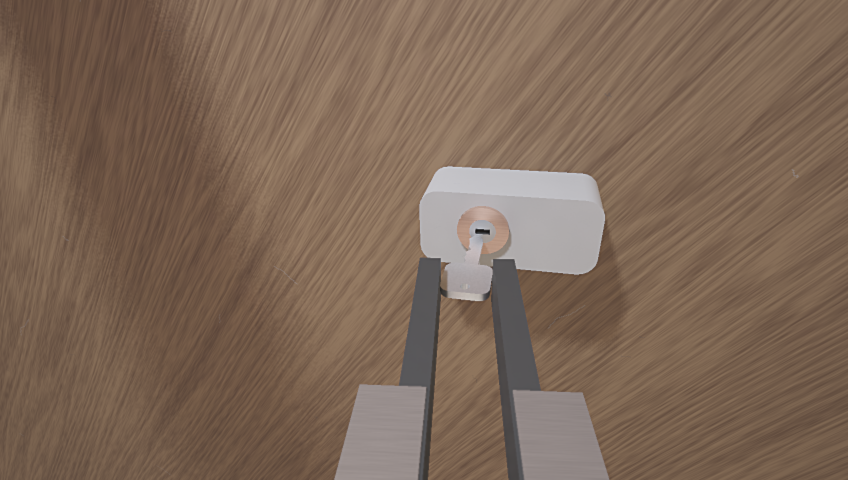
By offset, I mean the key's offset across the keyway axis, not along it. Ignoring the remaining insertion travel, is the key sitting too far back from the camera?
Yes.
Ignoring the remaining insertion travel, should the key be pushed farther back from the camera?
No.
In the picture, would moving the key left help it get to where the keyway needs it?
No
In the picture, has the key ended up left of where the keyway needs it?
Yes
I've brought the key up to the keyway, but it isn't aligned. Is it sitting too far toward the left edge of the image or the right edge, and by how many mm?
The left edge, 2.0 mm
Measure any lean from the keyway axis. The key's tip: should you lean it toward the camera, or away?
away
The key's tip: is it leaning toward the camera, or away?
toward
